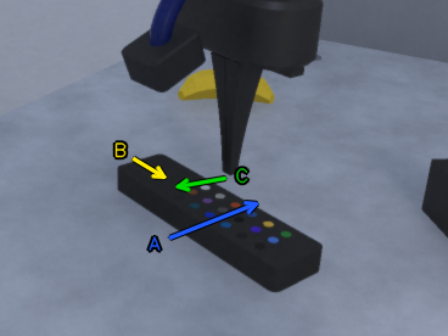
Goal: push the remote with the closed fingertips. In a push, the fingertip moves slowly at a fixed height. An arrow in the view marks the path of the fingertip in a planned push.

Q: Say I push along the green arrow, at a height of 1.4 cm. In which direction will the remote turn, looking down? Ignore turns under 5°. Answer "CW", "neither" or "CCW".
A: CCW
